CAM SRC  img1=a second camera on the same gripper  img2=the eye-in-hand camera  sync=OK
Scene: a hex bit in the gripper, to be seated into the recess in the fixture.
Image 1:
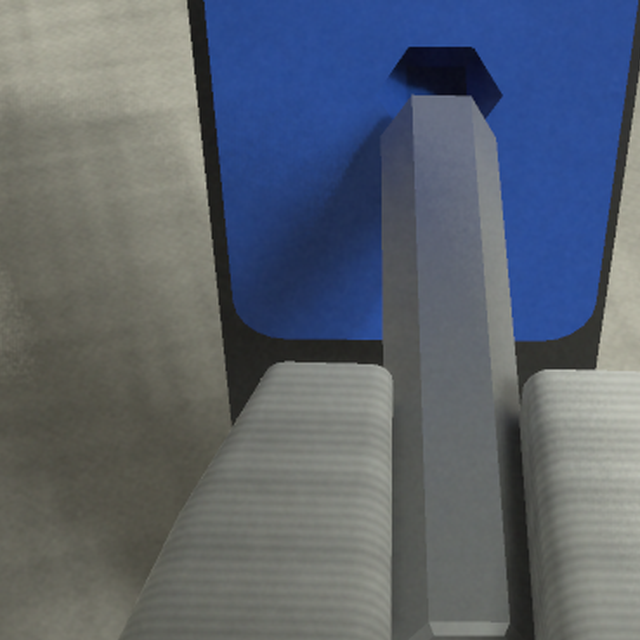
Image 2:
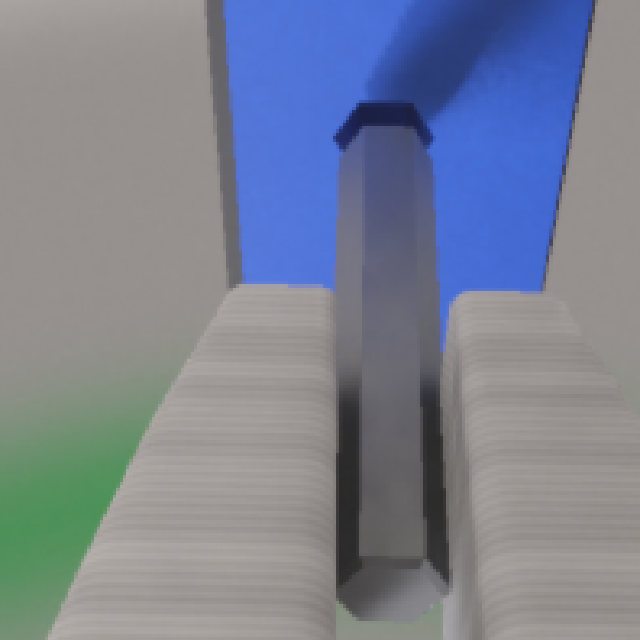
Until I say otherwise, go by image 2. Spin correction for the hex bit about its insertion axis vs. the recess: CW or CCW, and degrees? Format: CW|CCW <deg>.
CCW 2

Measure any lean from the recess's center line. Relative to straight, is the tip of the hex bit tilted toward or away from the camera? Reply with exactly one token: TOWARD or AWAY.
AWAY

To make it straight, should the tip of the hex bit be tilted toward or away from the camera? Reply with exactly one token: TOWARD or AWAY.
TOWARD
